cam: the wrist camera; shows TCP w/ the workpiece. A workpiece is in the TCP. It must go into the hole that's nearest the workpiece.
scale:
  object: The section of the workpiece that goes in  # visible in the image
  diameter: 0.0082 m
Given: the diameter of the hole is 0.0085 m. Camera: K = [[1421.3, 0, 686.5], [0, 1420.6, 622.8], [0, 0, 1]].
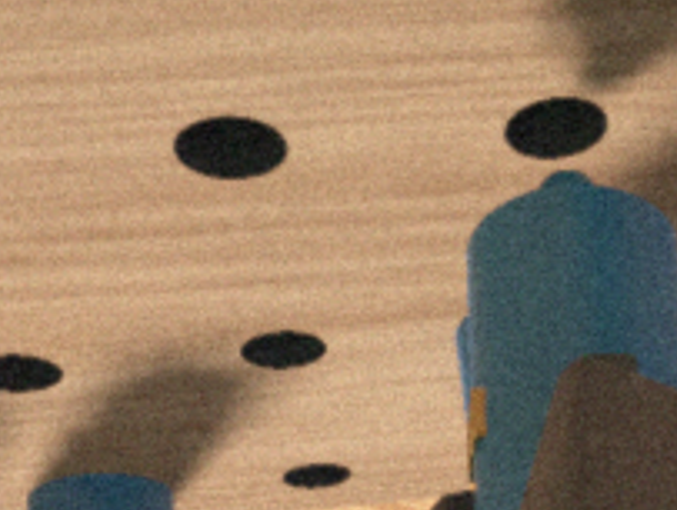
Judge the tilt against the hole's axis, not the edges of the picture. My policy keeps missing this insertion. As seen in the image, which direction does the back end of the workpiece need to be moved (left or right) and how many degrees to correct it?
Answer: Right, 4 degrees
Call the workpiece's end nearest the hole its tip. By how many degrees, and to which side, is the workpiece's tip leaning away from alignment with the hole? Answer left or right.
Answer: 4 degrees, right
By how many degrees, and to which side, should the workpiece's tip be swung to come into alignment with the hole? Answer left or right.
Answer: 4 degrees, left
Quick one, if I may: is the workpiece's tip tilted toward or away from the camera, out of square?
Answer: Away
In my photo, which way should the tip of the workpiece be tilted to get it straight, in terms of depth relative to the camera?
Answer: Toward the camera
